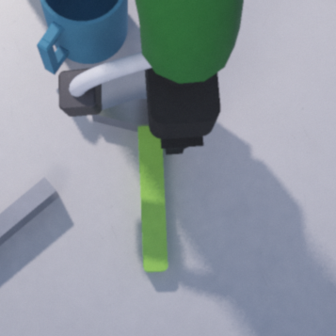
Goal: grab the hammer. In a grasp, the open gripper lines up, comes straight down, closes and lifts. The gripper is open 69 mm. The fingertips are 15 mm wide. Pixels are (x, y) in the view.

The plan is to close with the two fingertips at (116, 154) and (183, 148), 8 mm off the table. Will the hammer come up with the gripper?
Yes
